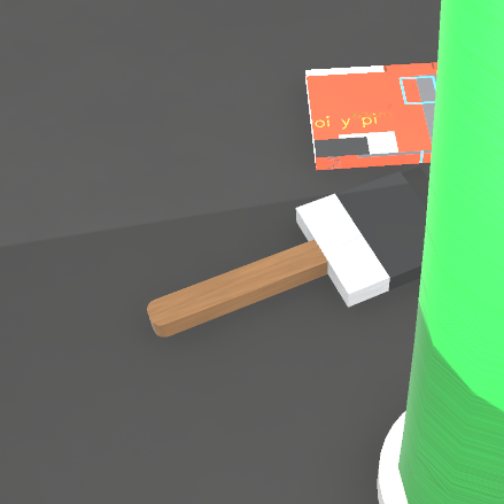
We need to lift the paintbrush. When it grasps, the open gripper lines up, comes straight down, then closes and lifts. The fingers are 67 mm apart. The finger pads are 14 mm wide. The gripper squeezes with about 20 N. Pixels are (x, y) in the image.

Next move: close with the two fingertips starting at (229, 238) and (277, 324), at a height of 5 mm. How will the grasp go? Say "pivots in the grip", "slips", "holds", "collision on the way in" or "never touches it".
holds
